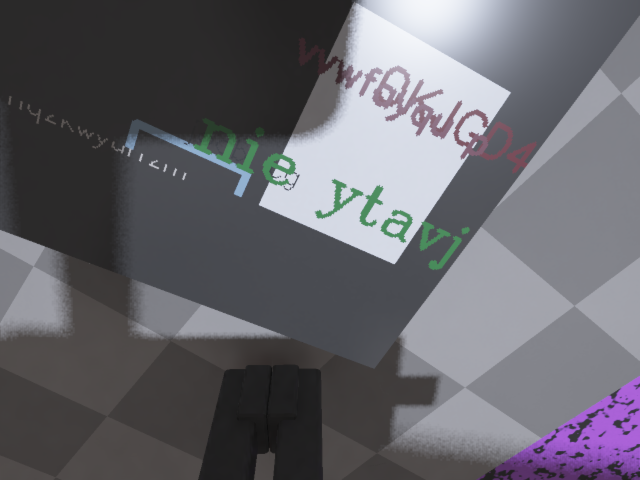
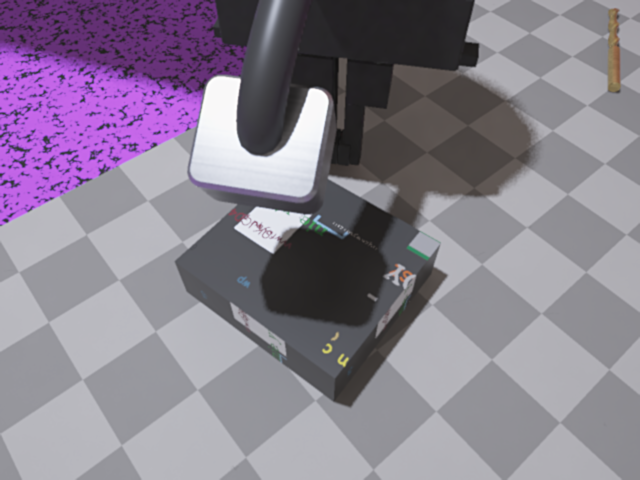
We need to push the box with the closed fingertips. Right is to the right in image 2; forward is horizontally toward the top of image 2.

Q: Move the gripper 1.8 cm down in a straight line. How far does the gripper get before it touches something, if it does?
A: About 0.6 cm
